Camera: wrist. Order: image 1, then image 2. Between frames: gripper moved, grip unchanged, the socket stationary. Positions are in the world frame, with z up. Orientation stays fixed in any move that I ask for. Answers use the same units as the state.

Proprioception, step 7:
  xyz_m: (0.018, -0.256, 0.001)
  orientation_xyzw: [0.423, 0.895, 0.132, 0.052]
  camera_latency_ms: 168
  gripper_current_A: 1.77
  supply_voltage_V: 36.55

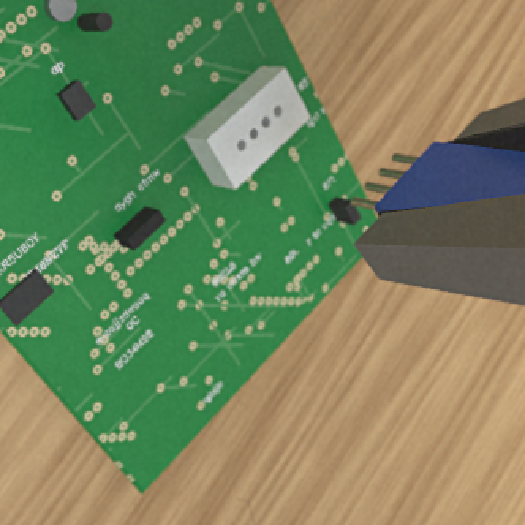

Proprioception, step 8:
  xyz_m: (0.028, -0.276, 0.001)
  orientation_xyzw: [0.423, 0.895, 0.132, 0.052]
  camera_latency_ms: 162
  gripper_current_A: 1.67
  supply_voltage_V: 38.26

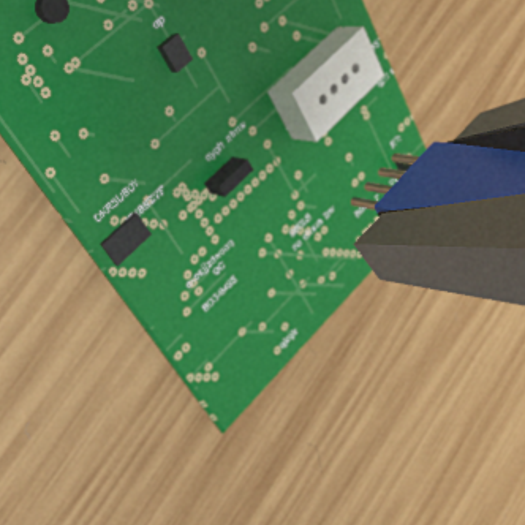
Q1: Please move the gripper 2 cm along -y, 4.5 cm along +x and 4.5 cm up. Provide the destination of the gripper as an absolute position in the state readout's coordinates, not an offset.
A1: (0.073, -0.296, 0.046)

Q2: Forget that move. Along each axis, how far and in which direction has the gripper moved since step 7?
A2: (0.010, -0.020, 0.000)

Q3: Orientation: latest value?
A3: [0.423, 0.895, 0.132, 0.052]
